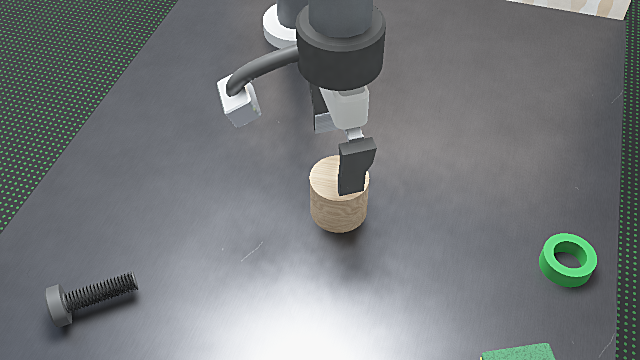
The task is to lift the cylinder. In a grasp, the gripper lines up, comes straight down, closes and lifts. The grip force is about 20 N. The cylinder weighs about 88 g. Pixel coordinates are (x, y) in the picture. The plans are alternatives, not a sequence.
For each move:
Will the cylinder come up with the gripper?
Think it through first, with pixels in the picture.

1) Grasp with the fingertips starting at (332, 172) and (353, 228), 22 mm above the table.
Way in: clear.
The fingers overlap it by 31 mm from their tips.
Width at the pads: 59 mm
Once gripped, the pads press on it head-on.
Weight: about 88 g
Center of mass: (339, 194), 3 mm horizontally from the middle of where it's gripped
The pads can hold that.
Answer: Yes

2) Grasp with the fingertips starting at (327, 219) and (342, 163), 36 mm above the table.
Way in: clear.
The fingers overlap it by 16 mm from their tips.
Width at the pads: 59 mm
Once gripped, the pads press on it head-on.
Weight: about 88 g
Center of mass: (339, 194), 3 mm horizontally from the middle of where it's gripped
The pads can hold that.
Answer: Yes

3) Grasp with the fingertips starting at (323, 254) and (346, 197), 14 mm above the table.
Way in: a finger hits the cylinder at (337, 170).
Answer: No

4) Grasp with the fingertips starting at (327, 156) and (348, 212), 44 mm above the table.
Way in: clear.
The fingers overlap it by 9 mm from their tips.
Width at the pads: 59 mm
Once gripped, the pads press on it head-on.
Weight: about 88 g
Center of mass: (339, 194), 2 mm horizontally from the middle of where it's gripped
The pads can hold that.
Answer: Yes

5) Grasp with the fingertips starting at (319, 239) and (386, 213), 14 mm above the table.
Way in: clear.
The fingers overlap it by 38 mm from their tips.
They only catch its edge, so the first finger pushes it aside.
Answer: No

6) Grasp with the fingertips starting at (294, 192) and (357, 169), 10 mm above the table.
Way in: clear.
The fingers overlap it by 43 mm from their tips.
They only catch its edge, so the first finger pushes it aside.
Answer: No

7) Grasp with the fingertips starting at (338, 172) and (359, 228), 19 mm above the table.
Way in: clear.
The fingers overlap it by 34 mm from their tips.
Width at the pads: 59 mm
Once gripped, the pads press on it head-on.
Weight: about 88 g
Center of mass: (339, 194), 9 mm horizontally from the middle of where it's gripped
The pads can hold that.
Answer: Yes

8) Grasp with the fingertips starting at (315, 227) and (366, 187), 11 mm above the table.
Way in: clear.
The fingers overlap it by 42 mm from their tips.
Width at the pads: 59 mm
Once gripped, the pads press on it head-on.
Weight: about 88 g
Center of mass: (339, 194), 6 mm horizontally from the middle of where it's gripped
The pads can hold that.
Answer: Yes
